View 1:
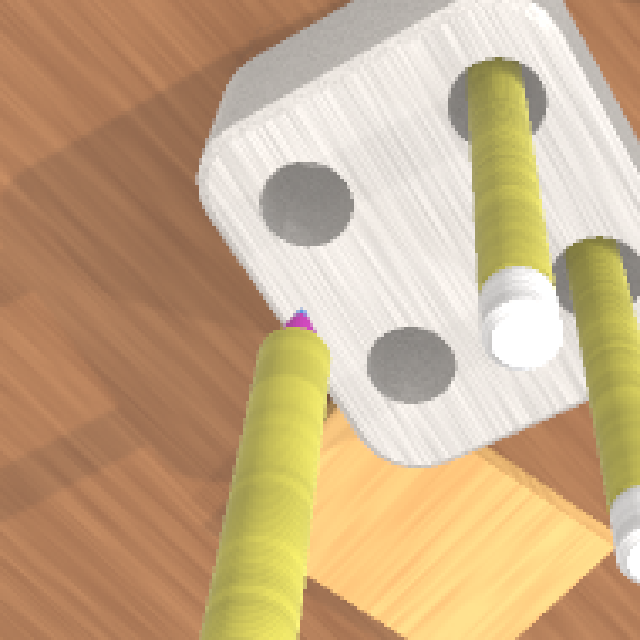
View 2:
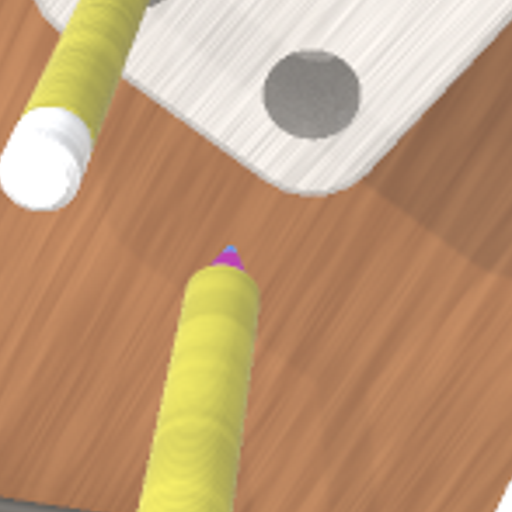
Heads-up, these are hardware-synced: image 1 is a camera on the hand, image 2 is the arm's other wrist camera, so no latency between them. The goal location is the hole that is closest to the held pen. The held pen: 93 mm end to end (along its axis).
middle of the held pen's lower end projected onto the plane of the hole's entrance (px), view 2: [258, 92]
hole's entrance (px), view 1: [306, 204]

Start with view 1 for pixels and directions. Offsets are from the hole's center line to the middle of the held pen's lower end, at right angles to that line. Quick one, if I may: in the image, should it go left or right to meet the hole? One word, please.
left

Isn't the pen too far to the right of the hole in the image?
Yes
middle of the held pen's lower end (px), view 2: [231, 248]
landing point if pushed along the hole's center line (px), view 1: [326, 161]
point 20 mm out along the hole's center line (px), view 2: [305, 159]
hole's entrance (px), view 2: [311, 95]

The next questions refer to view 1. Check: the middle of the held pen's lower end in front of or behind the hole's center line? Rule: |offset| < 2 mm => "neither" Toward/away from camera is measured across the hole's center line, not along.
in front

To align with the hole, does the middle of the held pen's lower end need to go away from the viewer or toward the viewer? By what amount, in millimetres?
7 mm away
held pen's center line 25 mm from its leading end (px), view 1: [282, 432]
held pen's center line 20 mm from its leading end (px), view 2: [214, 345]
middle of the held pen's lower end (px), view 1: [302, 311]
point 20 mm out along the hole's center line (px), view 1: [294, 268]

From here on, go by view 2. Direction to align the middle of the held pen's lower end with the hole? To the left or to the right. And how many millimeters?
7 mm right

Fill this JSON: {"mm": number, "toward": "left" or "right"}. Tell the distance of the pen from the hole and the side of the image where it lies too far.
{"mm": 7, "toward": "left"}
